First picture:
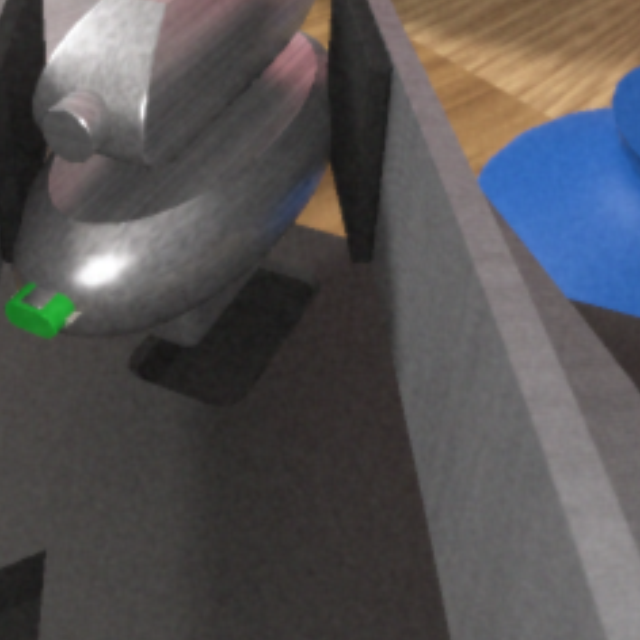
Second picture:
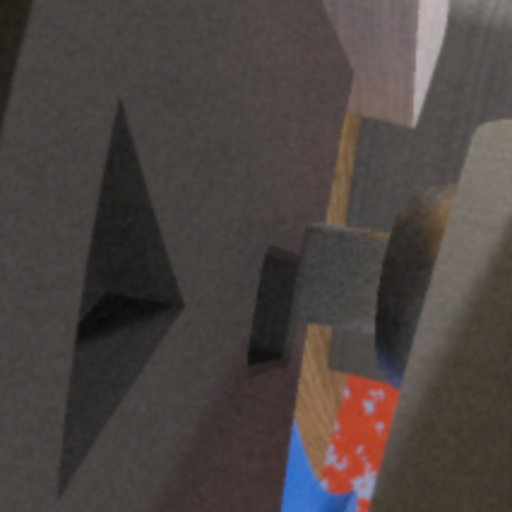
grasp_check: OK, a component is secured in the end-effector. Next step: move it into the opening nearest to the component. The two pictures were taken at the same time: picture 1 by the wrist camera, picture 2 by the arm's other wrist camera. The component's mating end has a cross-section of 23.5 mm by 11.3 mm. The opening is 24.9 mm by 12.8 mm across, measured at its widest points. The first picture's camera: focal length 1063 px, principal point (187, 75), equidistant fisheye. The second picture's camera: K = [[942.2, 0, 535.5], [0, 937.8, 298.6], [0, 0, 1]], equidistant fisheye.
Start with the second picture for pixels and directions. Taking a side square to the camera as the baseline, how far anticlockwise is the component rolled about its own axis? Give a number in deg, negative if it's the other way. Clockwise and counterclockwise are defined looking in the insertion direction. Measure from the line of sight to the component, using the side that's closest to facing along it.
-2

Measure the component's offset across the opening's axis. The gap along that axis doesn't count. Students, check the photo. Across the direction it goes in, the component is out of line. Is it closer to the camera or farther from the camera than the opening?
Farther

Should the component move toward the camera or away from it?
toward

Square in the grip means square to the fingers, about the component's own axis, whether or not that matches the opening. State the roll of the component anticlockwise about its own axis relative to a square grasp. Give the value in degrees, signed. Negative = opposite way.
-29

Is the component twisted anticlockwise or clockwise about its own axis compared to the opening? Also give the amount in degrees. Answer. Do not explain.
0°
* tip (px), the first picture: (198, 280)
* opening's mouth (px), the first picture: (229, 322)
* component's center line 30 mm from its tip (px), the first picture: (192, 58)
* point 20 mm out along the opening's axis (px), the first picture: (231, 182)
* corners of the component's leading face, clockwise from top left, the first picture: (203, 219), (278, 241), (193, 350), (111, 320)
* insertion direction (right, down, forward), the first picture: [0.01, 0.89, 0.46]
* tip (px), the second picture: (315, 276)
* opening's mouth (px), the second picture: (279, 311)
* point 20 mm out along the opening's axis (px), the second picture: (442, 339)
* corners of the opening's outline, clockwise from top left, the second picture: (266, 252), (305, 265), (290, 360), (247, 369)
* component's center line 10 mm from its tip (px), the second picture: (396, 288)
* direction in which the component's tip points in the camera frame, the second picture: [-0.99, -0.16, -0.05]
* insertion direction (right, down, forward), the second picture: [-0.98, -0.16, -0.07]
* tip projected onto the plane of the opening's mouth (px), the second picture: (288, 271)
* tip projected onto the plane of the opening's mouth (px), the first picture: (198, 301)

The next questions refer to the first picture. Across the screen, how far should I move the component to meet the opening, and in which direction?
4 mm to the right

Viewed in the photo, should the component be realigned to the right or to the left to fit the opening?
Right
